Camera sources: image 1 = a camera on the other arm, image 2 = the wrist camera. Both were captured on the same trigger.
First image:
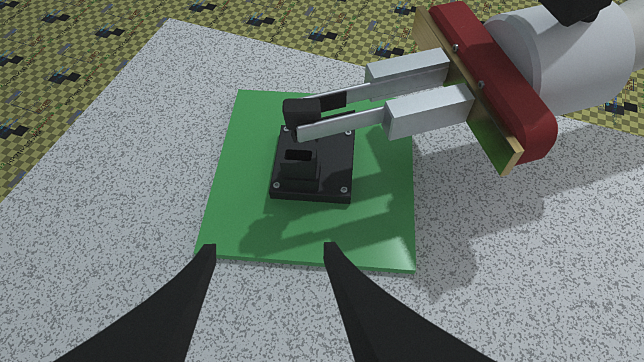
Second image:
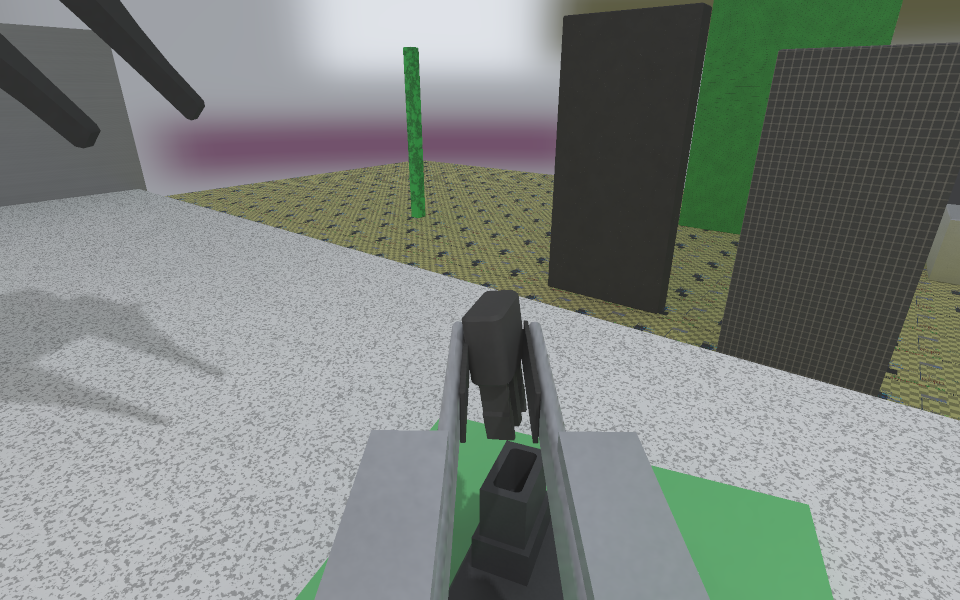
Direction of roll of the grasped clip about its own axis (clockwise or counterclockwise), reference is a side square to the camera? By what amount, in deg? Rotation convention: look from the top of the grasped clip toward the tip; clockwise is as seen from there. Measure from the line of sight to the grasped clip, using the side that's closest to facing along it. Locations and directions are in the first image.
clockwise, 9 deg
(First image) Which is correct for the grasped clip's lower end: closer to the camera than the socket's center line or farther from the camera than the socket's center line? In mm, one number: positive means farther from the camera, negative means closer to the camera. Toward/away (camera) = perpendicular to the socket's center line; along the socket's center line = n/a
-2.2
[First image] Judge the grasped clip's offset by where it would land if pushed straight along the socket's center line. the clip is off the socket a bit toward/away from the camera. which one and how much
toward, 2.2 mm
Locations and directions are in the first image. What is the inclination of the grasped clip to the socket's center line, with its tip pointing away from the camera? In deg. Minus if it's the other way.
9
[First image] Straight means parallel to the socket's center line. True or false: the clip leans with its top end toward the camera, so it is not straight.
True
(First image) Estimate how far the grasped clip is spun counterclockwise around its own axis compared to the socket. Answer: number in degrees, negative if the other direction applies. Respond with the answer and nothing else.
5
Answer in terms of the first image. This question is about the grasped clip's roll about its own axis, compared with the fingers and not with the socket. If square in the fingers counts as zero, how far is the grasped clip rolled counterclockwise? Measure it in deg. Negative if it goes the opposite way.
-17
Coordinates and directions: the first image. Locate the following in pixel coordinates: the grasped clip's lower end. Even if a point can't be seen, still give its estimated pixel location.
[306, 137]
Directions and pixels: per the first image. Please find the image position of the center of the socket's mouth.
[298, 155]
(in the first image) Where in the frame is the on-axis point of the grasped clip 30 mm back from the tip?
[302, 112]
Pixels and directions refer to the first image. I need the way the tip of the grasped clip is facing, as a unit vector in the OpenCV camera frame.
[0.04, 0.40, 0.92]
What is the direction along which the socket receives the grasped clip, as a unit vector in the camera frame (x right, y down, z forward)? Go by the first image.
[0.02, 0.53, 0.84]
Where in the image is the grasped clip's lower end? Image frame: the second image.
[507, 423]
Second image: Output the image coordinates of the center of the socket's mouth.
[515, 469]
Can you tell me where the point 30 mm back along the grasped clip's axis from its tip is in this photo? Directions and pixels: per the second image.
[494, 327]
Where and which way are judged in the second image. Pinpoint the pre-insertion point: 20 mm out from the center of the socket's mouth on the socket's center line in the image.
[517, 416]
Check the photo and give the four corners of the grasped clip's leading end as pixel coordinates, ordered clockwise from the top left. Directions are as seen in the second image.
[501, 407], [527, 409], [514, 440], [486, 438]
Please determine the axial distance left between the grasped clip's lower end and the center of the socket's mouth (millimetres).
22.0 mm
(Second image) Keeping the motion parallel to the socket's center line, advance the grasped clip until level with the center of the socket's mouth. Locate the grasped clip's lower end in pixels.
[506, 482]
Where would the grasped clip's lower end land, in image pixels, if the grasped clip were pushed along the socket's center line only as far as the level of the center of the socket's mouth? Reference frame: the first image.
[307, 156]
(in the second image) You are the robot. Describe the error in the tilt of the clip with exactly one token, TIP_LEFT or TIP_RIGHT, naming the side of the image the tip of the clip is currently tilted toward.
TIP_RIGHT
